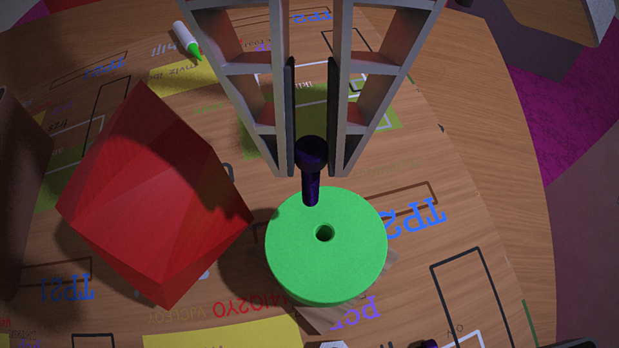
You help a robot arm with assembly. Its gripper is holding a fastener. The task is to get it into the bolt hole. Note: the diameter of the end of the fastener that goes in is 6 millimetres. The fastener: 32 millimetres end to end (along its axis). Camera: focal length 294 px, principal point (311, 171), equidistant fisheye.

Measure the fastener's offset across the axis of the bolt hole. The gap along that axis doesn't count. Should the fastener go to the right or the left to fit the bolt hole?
It should go to the right.
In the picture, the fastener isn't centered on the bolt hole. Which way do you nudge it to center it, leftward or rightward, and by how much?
Rightward, 5.9 mm
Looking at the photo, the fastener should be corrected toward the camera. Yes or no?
Yes
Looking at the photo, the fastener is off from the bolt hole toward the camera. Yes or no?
No
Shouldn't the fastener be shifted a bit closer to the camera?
Yes
